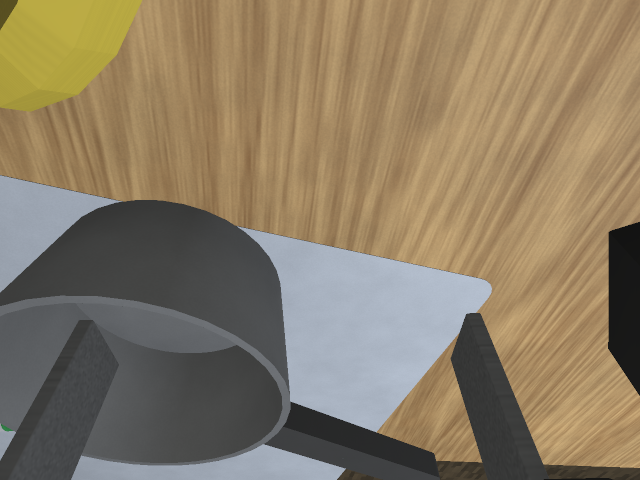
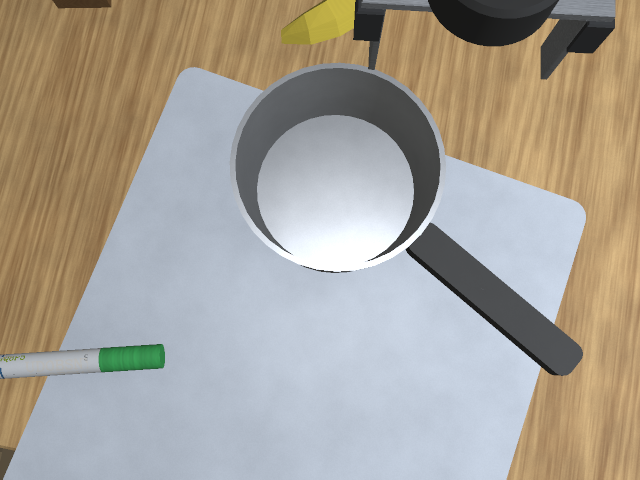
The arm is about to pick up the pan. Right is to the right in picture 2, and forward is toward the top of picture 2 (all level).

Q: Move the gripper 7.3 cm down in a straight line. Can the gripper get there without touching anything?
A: No
